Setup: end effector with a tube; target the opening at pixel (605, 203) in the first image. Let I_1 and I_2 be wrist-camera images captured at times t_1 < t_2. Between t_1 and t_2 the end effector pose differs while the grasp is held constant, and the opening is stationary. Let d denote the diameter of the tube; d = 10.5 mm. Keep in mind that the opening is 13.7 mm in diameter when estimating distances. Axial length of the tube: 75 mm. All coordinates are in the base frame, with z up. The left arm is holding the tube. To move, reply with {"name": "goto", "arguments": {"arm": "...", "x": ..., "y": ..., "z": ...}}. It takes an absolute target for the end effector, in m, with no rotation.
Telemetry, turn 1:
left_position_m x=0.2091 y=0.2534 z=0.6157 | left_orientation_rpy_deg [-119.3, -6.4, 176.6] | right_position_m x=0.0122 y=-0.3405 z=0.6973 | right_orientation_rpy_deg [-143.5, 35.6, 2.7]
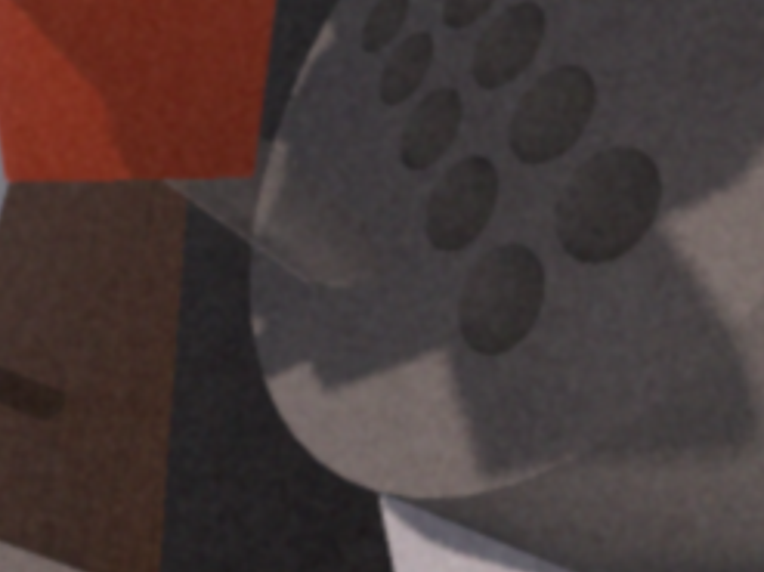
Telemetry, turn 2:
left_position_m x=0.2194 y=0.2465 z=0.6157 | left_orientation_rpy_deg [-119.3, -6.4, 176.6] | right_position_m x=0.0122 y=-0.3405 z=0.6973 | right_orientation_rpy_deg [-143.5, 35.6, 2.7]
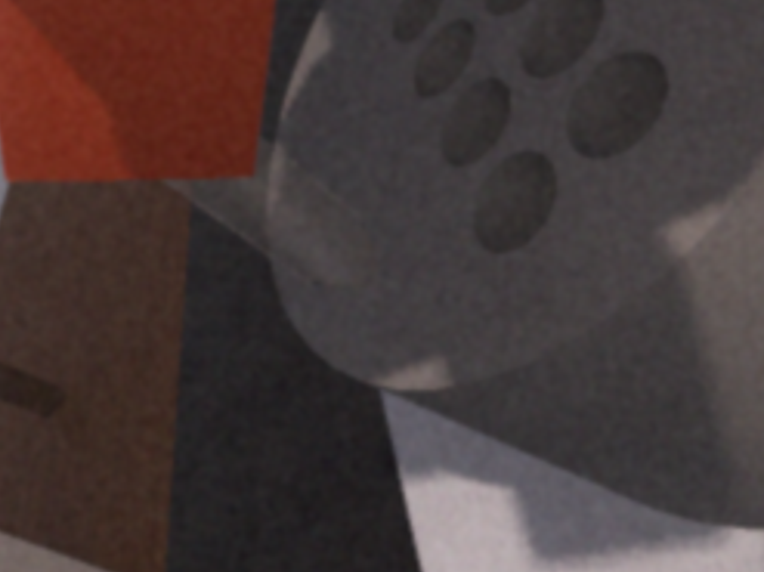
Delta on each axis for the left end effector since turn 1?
x=0.0103 y=-0.0069 z=0.0000
